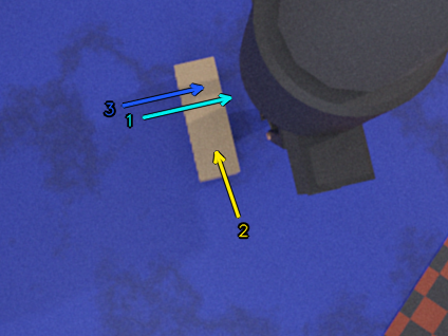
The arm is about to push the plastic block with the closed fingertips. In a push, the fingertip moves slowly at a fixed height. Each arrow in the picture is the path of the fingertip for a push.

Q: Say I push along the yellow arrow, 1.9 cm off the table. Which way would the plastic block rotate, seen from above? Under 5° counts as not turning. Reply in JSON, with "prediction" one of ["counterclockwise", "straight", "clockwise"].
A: {"prediction": "straight"}
